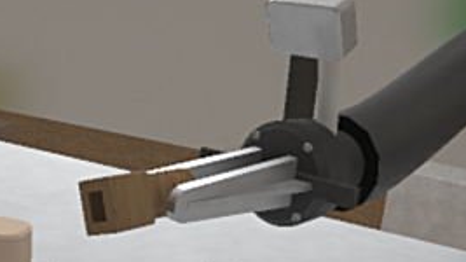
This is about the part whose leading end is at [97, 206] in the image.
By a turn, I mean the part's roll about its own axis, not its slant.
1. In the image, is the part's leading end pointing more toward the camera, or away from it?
toward
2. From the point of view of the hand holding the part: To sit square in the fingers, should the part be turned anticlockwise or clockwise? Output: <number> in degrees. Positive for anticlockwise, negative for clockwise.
+21.0
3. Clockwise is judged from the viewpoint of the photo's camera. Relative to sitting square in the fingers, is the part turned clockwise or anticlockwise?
anticlockwise
